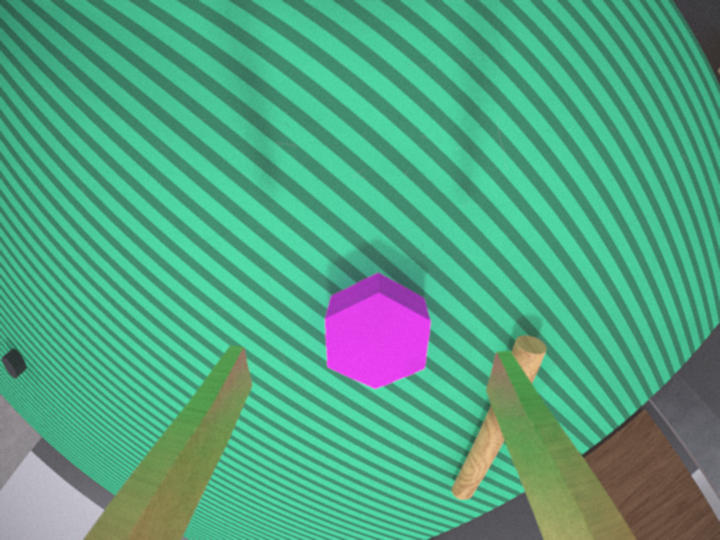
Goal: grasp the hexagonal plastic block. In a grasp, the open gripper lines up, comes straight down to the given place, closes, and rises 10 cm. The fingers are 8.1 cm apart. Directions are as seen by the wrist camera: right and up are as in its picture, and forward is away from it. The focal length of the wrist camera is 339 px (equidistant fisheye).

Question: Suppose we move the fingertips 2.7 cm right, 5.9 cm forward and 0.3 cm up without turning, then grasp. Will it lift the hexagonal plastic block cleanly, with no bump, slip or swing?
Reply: No
